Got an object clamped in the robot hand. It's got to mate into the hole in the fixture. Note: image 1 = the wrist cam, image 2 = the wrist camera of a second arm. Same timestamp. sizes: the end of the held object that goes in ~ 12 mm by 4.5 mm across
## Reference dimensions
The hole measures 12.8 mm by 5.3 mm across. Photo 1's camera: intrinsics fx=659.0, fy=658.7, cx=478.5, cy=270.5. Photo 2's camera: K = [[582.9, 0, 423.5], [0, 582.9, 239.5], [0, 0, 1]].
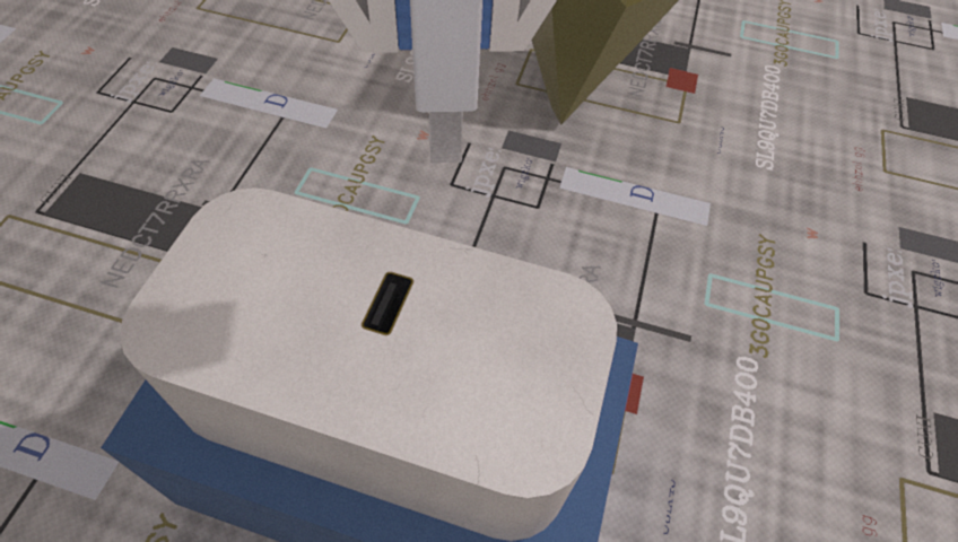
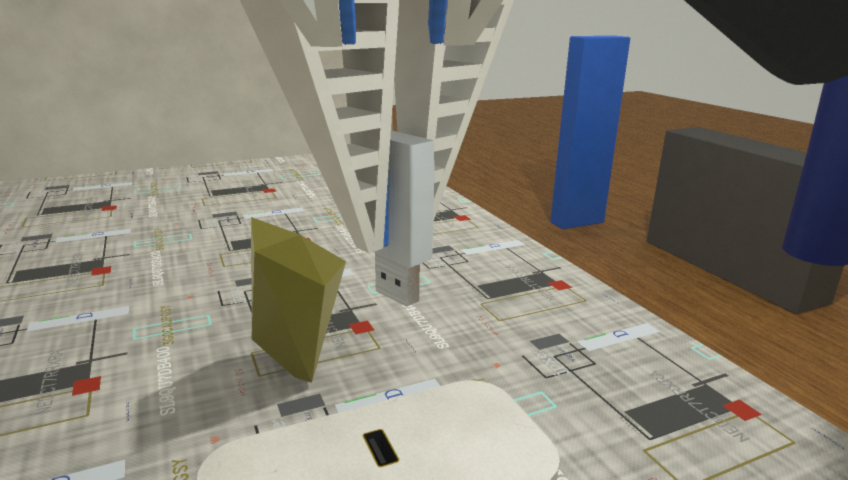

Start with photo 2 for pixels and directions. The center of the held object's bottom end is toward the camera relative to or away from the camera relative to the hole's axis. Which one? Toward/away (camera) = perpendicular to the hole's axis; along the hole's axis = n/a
Away
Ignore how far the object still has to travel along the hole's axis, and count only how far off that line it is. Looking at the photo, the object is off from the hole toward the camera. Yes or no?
No
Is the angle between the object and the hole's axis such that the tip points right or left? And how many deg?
0°
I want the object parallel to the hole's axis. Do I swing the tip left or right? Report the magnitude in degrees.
0°
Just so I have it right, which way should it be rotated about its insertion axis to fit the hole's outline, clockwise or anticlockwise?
Clockwise
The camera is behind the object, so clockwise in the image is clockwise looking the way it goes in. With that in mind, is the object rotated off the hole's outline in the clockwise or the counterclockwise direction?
It's rotated off in the counterclockwise direction.
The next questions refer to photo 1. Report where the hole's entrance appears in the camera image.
(388, 302)
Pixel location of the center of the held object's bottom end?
(444, 133)
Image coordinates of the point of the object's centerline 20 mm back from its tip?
(443, 14)
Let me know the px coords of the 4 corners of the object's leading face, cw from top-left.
(427, 105), (457, 105), (461, 163), (430, 164)
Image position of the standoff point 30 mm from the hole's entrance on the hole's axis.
(373, 201)
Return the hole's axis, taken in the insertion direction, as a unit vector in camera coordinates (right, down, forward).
[-0.04, 0.55, 0.83]
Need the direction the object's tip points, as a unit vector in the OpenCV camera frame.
[-0.04, 0.55, 0.83]
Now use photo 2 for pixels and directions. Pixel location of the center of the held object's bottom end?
(397, 296)
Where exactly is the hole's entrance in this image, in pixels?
(380, 447)
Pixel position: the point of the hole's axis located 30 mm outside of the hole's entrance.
(379, 350)
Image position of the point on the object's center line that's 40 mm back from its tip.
(396, 142)
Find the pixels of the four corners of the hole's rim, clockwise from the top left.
(363, 434), (381, 429), (398, 460), (379, 466)
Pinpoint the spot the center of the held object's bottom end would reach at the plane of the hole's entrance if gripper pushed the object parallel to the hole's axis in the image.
(397, 418)
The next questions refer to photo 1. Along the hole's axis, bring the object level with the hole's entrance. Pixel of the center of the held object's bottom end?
(445, 276)
